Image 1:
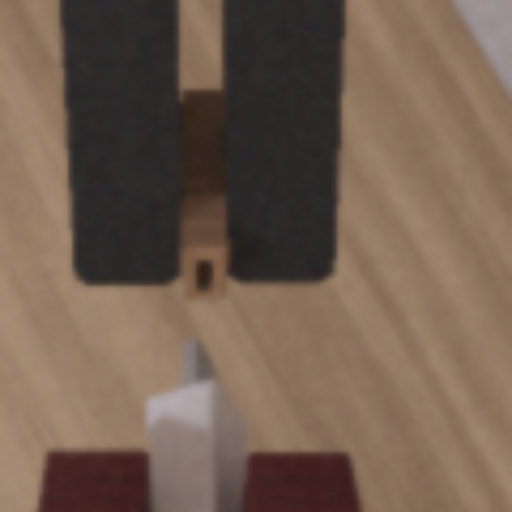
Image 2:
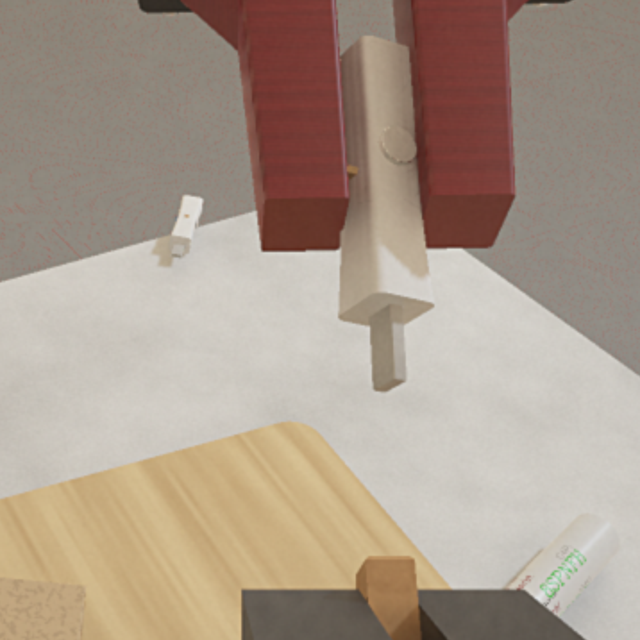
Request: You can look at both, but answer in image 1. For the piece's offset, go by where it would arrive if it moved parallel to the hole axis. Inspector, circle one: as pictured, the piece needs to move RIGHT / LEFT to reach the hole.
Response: Right
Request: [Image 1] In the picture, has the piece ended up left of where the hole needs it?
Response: Yes
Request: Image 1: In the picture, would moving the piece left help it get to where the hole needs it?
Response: No
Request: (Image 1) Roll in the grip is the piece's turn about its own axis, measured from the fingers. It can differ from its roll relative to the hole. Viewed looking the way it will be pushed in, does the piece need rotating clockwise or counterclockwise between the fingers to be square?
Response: clockwise
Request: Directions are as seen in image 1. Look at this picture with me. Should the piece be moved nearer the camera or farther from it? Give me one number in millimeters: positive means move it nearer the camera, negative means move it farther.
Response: -6 mm
